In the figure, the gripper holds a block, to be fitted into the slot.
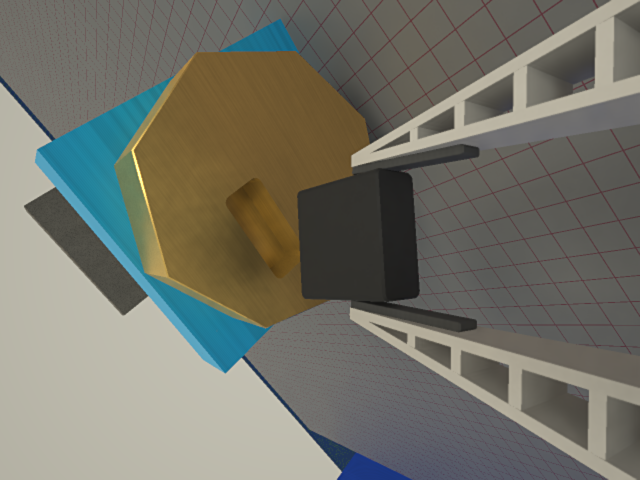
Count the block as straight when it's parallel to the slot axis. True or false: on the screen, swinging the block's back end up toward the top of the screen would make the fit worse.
True
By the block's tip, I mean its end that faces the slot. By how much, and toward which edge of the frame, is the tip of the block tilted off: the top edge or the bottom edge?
4° toward the bottom edge
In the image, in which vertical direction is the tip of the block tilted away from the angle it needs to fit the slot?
Down
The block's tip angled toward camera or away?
toward
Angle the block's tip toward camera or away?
away
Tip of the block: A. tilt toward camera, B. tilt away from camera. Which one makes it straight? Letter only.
B
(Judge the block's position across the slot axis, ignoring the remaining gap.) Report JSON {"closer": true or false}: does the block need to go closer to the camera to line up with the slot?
{"closer": true}
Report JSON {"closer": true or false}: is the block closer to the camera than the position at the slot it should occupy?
{"closer": false}
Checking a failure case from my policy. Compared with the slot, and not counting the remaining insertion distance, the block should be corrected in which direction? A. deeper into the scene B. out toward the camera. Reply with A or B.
B
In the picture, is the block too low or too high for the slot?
It's too low in the picture.
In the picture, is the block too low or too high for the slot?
It's too low in the picture.
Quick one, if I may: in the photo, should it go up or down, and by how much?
Up, 6.2 mm
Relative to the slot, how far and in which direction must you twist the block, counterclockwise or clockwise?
Twist it 38° counterclockwise.
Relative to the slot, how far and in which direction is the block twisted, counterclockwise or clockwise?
It's twisted 38° clockwise.
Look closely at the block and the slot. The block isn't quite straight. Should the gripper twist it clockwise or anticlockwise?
anticlockwise
